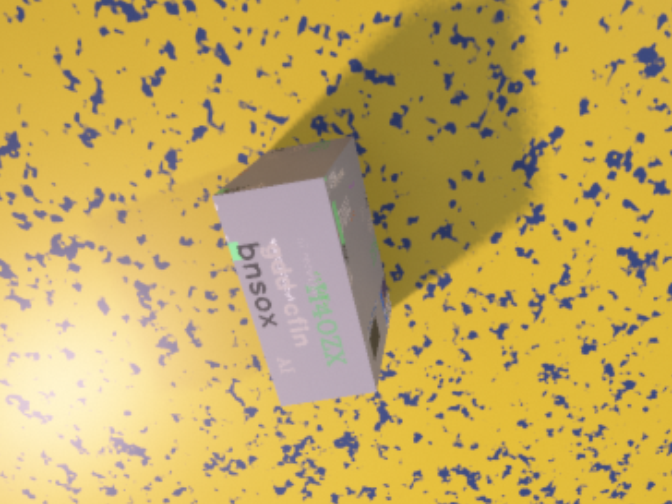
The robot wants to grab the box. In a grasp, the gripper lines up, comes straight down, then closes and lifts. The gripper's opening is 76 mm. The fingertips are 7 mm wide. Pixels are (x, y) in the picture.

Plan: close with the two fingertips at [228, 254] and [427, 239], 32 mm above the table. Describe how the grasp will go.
It's held firmly, and lifts cleanly.
